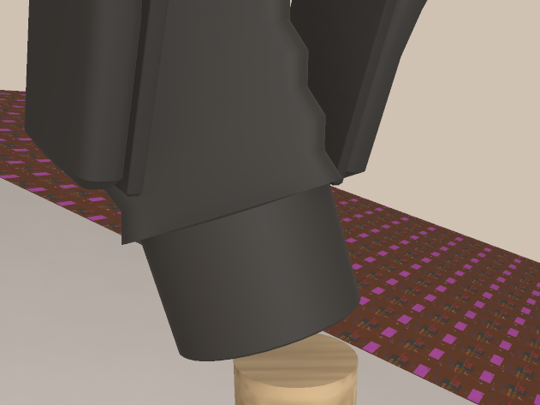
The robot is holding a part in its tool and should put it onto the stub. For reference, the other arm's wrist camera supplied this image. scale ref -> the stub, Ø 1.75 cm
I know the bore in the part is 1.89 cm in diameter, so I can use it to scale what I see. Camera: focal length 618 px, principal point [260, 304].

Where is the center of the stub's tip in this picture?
[295, 357]

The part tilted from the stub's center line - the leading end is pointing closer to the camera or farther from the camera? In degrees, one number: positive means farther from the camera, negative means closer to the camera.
-8

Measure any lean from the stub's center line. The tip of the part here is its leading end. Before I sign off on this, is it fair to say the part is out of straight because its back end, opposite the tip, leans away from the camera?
Yes

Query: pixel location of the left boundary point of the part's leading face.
[180, 347]

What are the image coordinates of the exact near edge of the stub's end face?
[296, 387]

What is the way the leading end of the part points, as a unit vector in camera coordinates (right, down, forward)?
[0.29, 0.93, 0.22]

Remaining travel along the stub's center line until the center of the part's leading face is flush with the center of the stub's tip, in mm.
4.2 mm

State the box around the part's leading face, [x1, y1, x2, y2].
[179, 290, 361, 362]

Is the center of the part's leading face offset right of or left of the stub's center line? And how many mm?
3.7 mm left

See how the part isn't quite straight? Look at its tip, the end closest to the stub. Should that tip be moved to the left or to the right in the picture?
Left

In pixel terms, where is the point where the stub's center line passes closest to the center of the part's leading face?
[295, 329]

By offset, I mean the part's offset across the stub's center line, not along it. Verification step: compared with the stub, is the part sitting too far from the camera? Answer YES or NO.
YES

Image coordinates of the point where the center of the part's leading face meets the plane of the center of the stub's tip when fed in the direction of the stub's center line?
[269, 349]
